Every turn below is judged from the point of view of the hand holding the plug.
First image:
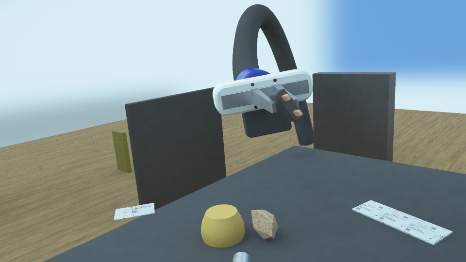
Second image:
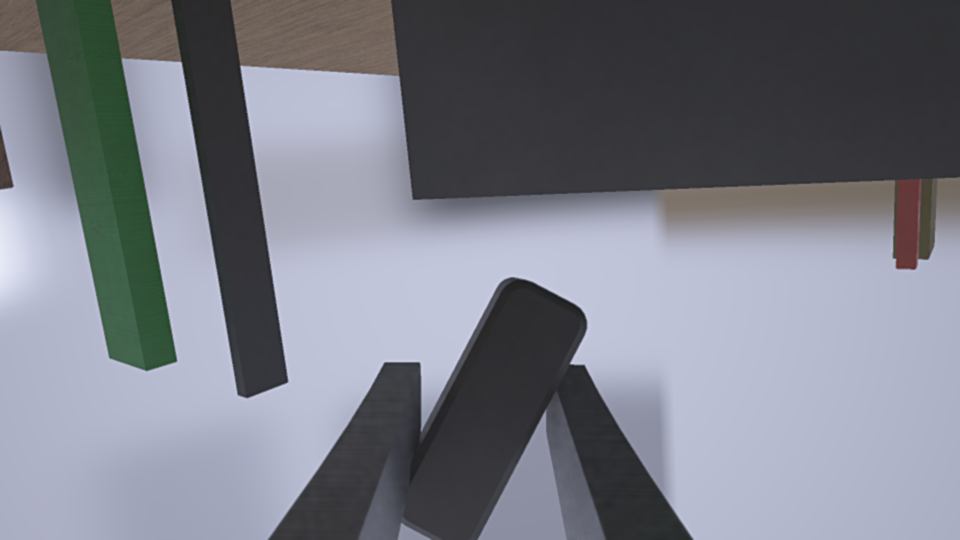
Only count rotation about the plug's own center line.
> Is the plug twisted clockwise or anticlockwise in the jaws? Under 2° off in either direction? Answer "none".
clockwise
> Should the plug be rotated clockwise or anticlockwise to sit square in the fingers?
anticlockwise
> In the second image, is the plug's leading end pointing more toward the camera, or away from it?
away
